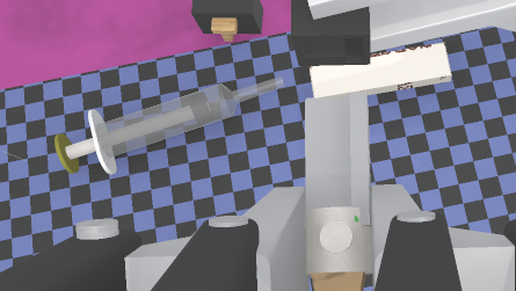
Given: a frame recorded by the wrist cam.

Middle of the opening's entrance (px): (332,51)
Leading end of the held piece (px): (337,101)
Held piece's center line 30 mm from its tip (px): (339,261)
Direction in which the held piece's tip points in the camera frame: [-0.03, -0.98, 0.20]
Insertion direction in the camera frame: [-0.04, -0.97, 0.25]
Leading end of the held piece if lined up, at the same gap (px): (333,108)
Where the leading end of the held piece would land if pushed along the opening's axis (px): (335,41)

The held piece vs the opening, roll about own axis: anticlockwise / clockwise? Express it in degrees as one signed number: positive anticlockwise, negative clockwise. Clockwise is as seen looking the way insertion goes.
+2

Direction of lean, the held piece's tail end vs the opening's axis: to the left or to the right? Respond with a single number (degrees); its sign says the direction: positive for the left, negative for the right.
0

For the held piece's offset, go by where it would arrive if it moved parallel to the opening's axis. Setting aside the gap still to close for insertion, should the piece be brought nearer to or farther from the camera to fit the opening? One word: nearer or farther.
farther

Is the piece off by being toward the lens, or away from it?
Toward the lens, 4.5 mm.
